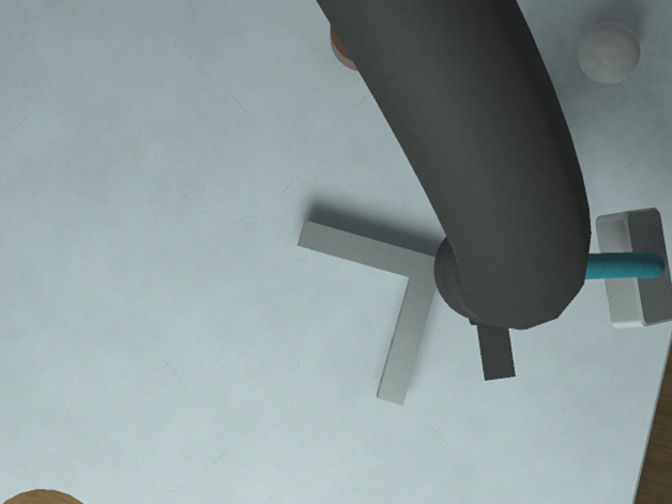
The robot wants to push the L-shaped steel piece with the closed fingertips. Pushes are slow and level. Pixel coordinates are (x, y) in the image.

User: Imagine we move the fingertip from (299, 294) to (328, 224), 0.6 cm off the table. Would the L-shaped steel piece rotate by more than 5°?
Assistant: Yes.

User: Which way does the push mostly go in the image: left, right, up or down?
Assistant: up
